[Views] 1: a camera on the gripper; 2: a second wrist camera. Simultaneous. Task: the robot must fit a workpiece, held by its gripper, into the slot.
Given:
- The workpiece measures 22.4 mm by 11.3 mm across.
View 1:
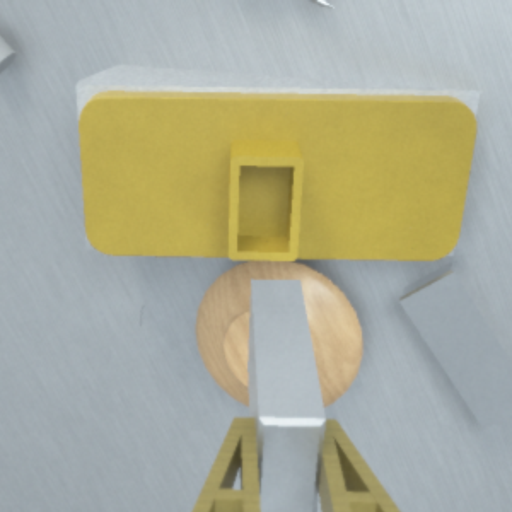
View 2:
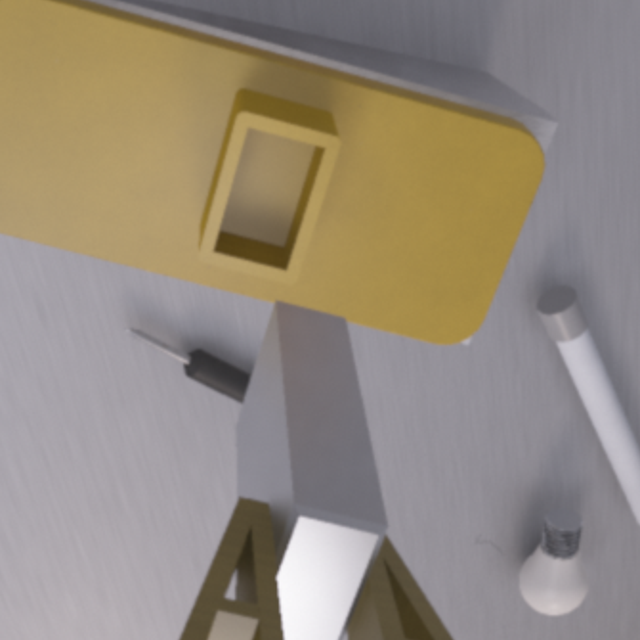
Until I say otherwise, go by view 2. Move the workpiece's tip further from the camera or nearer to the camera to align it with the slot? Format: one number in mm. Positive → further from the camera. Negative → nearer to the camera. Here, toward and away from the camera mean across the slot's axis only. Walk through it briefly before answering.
View 2: leading end at (289, 370), slot at (267, 201)
View 1: leading end at (273, 322), slot at (264, 210)
Let g be the gap along the axis, d the offset away from view 2's camera, and s the offset to the right in view 2
s ≈ 0.9 mm
In view 2 it looks 26.3 mm out along the axis: 0.31 g + 0.95 d = 26.3
In view 1 it looks 25.8 mm out along the axis: 0.31 g - 0.93 d + 0.22 s = 25.8
Solving: g = 83.7 mm, d = 0.4 mm
Answer: -0.4

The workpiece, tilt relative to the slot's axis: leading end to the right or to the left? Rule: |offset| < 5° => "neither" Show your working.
Leading end at (289, 370)
50 mm back along its center line: (306, 542)
If it were straight, that would be at (306, 542)
The difference has a component of 0.0 px to the left
At about 8.02 px/mm, that's 0.0 / 8.02 = 0.0 mm
Its rear end leans asin(0.0 / 50) = 0° that way
Answer: neither
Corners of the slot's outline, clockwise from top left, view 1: (239, 165), (294, 166), (288, 252), (237, 251)
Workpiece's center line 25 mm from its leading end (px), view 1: (278, 373)
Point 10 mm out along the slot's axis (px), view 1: (266, 220)
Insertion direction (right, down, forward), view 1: [0.02, -0.51, 0.86]
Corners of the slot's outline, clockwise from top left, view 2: (247, 127), (325, 148), (286, 271), (212, 251)
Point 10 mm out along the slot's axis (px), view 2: (269, 216)
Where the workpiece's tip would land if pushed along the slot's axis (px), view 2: (272, 202)
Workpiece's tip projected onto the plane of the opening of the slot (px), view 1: (261, 210)
